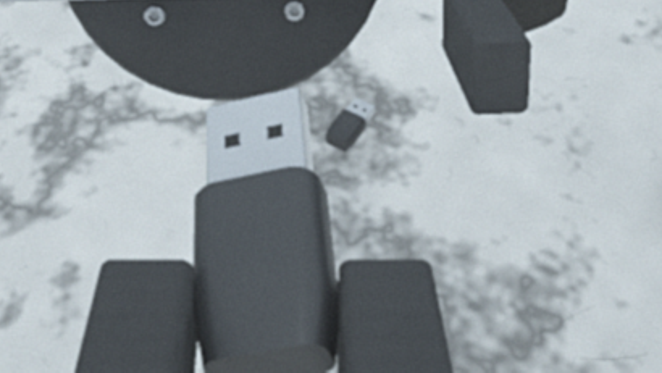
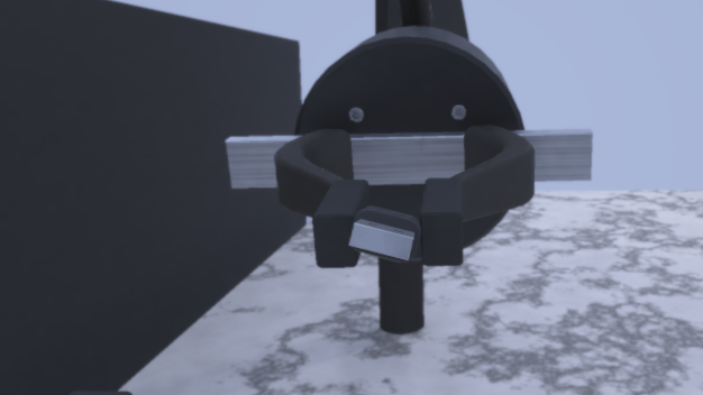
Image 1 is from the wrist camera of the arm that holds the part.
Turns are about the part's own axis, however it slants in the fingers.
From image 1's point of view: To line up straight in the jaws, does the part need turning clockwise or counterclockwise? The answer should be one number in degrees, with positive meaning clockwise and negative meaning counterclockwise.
16
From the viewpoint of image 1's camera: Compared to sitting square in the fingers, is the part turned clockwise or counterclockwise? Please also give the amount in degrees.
Counterclockwise, 16°
